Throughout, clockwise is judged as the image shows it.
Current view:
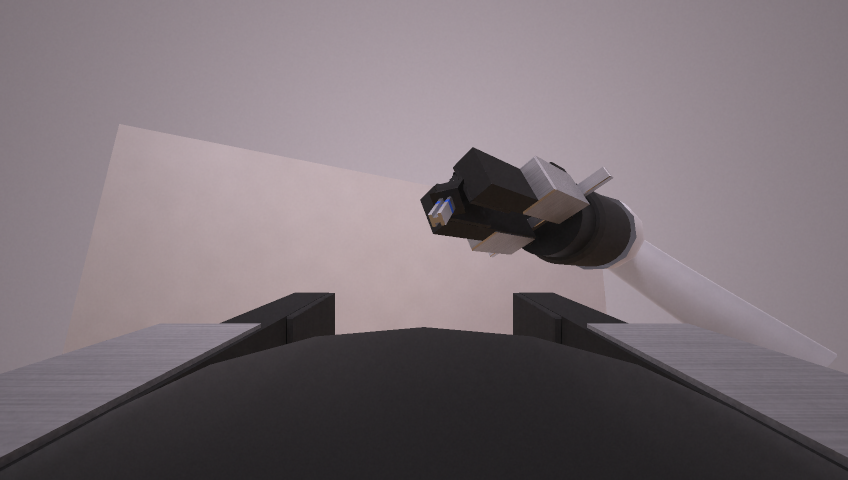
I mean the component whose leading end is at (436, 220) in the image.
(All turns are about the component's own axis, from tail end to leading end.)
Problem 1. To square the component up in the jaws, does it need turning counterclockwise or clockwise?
Counterclockwise

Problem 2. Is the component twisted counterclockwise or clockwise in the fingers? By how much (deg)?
Clockwise, 29°

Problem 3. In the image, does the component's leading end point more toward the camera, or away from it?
Toward
